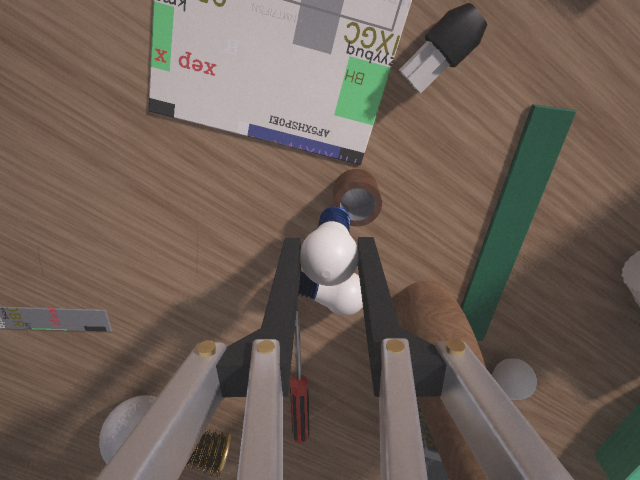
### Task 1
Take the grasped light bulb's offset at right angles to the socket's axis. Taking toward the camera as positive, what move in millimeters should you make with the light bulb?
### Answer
5.5 mm
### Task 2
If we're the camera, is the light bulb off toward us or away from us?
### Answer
away from us
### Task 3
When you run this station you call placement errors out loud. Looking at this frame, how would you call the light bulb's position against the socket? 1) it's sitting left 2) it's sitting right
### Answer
1
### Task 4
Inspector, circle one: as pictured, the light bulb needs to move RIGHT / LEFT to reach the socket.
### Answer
Right
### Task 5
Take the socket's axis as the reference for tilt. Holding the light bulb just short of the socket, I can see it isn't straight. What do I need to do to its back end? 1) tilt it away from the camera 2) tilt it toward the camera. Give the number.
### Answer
2
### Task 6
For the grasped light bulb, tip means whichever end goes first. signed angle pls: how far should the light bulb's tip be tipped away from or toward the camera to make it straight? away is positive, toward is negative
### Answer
+4.2°
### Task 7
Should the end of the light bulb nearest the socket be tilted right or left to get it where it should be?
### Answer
left
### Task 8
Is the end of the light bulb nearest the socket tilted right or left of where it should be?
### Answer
right
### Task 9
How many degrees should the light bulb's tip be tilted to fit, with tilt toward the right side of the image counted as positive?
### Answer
-5.7°
